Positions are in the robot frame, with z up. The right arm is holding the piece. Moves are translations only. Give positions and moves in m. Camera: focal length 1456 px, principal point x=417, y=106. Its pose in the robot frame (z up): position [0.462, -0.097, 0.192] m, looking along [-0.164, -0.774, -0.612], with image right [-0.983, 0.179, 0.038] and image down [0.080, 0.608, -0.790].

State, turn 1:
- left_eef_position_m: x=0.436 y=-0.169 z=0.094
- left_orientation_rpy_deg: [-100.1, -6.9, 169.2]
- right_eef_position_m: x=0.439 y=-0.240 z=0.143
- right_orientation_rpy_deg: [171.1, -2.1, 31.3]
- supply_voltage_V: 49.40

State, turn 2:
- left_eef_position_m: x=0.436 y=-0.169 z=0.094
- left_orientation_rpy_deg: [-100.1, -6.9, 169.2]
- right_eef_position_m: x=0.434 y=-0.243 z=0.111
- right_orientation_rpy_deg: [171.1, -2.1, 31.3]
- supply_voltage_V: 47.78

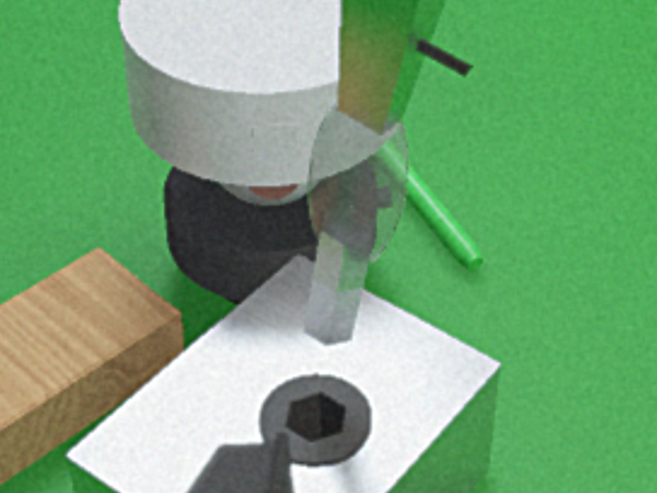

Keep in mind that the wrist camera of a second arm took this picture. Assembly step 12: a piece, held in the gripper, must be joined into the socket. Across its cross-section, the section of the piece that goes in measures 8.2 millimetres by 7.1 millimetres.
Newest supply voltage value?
47.78 V
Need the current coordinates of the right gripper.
x=0.434 y=-0.243 z=0.111
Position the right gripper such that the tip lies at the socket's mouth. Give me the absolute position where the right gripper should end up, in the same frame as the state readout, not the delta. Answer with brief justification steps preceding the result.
Now at x=0.434 y=-0.243 z=0.111
Move by x=0.003 y=0.007 z=-0.011
x: 0.434 + 0.003 = 0.437
y: -0.243 + 0.007 = -0.236
z: 0.111 - 0.011 = 0.100
Answer: x=0.437 y=-0.236 z=0.100
